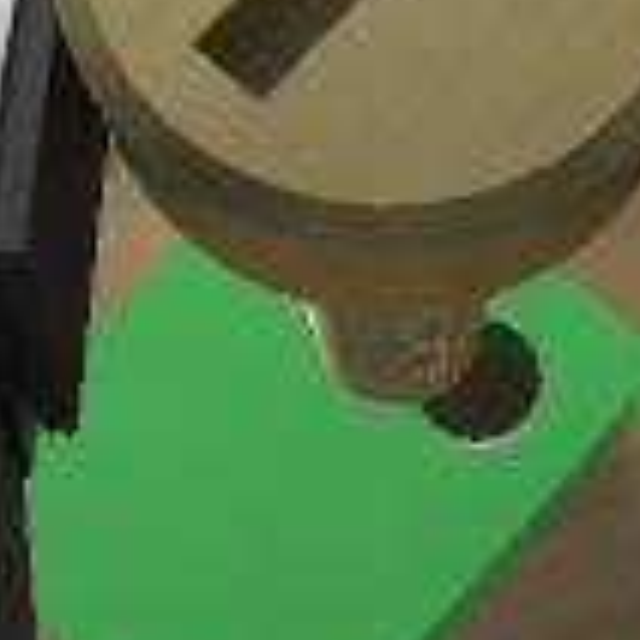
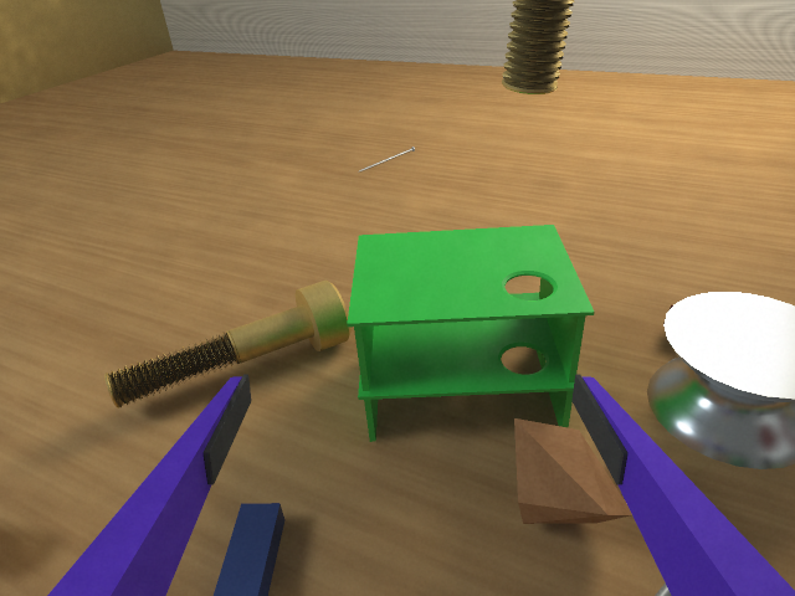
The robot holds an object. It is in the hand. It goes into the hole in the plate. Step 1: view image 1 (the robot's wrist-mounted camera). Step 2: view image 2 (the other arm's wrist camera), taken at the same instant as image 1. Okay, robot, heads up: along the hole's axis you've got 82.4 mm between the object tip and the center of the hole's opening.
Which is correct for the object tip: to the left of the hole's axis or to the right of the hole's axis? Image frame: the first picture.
Left
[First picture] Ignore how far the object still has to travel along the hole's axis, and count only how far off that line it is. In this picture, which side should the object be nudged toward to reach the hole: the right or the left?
It should be nudged toward the right.
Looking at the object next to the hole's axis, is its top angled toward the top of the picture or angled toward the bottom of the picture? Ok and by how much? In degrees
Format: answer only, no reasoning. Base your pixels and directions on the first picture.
Up, 3.0°
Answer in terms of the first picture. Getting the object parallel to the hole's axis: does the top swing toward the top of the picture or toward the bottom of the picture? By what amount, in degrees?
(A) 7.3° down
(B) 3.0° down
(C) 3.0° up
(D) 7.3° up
B
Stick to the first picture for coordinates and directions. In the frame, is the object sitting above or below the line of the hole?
Below
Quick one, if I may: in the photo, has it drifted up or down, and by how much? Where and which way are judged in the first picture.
Down, 2.1 mm
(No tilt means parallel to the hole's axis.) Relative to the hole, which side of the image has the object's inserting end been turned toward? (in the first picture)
Left
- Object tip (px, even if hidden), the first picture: (394, 328)
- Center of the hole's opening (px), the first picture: (477, 379)
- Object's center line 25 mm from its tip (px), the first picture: (393, 286)
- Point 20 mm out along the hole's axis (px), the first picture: (470, 365)
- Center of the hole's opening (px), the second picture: (529, 285)
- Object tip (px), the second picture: (528, 86)
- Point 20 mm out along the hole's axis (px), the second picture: (532, 244)
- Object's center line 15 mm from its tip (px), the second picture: (536, 40)
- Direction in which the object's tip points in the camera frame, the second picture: [-0.04, 0.80, 0.60]
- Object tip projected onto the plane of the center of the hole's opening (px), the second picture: (516, 282)
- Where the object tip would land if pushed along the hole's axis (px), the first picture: (443, 392)
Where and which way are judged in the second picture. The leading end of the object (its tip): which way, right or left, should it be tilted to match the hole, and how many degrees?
Right, 6.1°
